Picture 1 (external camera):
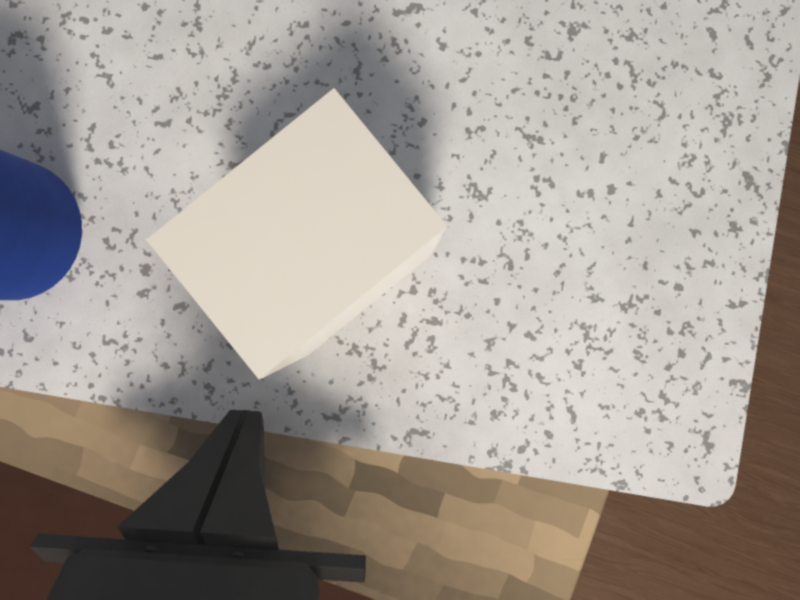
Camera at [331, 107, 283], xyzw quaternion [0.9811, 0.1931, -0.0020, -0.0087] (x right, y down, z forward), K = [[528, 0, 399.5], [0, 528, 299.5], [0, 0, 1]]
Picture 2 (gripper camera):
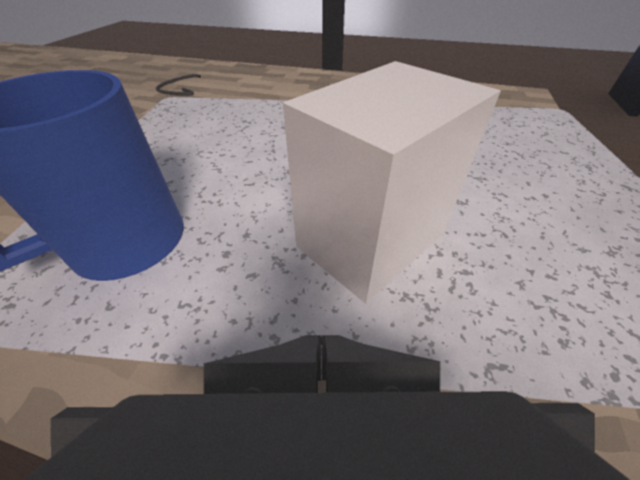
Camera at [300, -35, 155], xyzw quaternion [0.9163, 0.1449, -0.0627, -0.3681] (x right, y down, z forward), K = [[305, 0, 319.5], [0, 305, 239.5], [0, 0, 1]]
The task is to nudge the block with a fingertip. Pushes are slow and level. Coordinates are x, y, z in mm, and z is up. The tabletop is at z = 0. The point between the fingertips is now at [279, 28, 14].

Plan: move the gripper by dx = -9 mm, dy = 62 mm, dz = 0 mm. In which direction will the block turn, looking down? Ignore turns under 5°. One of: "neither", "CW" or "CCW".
CW
